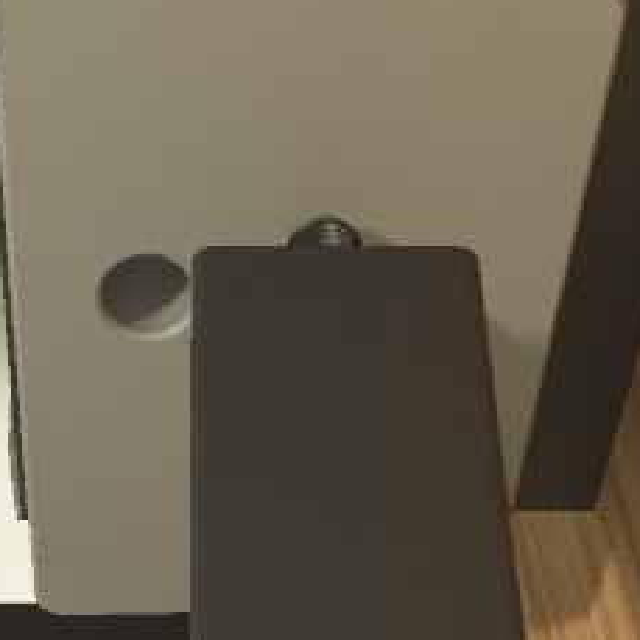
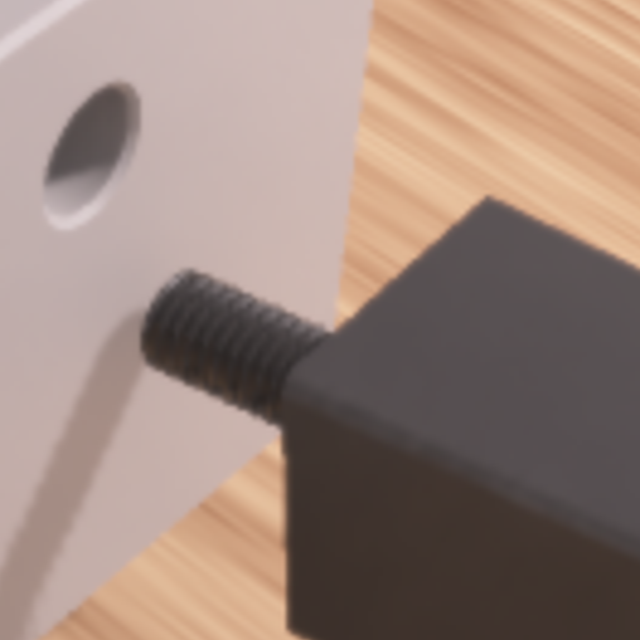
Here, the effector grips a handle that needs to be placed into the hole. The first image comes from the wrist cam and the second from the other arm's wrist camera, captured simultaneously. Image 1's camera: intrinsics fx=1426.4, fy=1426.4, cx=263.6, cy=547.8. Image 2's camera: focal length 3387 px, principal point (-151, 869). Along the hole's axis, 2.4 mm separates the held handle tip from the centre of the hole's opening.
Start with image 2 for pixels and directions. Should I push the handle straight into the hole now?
Not yet. Swing the handle's tail end 3° down in the image and 4° farther from the camera, pivoting on its leading end. Move the handle 7.4 mm up in the image and 17.6 mm closer to the camera. Then push it straight in.
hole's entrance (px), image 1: (148, 298)
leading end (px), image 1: (324, 249)
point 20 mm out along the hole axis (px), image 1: (153, 416)
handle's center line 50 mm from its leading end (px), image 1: (344, 603)
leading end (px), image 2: (171, 318)
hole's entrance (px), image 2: (92, 156)
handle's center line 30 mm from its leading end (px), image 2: (512, 475)
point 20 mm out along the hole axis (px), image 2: (327, 278)
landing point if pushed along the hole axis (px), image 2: (146, 304)
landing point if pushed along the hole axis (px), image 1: (321, 237)
